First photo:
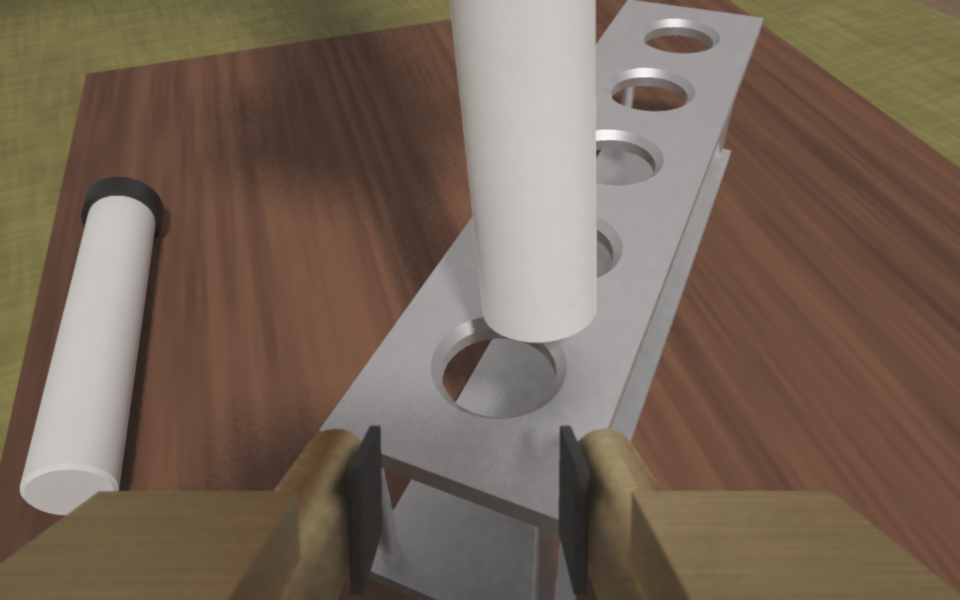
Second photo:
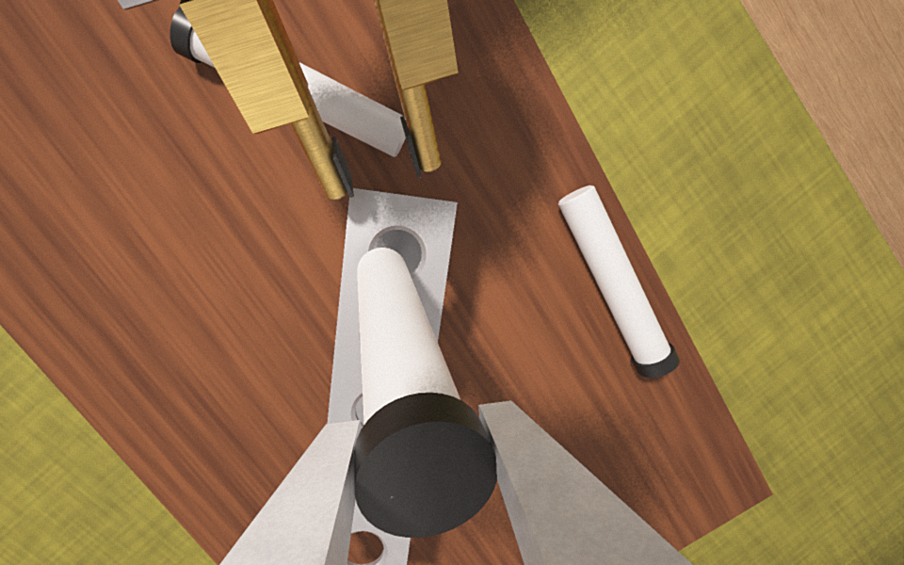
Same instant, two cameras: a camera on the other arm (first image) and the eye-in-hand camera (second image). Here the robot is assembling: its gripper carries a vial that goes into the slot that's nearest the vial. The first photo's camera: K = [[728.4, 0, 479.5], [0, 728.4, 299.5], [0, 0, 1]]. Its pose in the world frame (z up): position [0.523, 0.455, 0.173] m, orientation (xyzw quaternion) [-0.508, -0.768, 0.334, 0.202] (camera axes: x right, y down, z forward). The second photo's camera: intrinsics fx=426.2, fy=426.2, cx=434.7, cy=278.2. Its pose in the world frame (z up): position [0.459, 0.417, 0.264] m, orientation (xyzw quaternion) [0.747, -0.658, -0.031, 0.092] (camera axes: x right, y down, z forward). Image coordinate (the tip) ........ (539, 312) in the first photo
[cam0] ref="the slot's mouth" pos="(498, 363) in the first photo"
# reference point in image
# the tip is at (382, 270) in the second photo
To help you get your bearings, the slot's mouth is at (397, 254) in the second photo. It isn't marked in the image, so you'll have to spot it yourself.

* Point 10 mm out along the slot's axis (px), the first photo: (498, 329)
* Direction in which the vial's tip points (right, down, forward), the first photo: [0.09, 0.83, 0.55]
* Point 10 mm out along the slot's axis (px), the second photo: (397, 257)
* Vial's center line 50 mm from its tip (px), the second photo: (391, 315)
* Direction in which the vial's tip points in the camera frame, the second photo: [-0.18, -0.33, 0.93]
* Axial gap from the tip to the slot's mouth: 11 mm
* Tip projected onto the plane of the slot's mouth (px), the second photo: (383, 267)
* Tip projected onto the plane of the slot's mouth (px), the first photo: (538, 349)
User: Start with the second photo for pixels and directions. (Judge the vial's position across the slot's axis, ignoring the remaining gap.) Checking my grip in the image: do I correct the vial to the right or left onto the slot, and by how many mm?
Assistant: Right, 7 mm
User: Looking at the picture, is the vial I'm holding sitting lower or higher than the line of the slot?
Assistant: lower
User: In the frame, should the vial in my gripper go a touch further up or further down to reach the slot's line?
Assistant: up
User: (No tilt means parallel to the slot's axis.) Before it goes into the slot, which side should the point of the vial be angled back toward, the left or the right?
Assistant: It should be angled back toward the right.
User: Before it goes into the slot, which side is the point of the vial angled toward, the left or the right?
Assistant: It's angled toward the left.
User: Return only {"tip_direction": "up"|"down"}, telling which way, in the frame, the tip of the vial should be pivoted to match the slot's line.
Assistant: {"tip_direction": "down"}
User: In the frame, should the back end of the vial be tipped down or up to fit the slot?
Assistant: up
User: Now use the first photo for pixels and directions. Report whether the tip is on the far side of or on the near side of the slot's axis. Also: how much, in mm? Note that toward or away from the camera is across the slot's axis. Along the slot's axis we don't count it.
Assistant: Far side, 4 mm
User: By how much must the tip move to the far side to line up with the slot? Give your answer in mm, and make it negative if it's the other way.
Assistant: -4
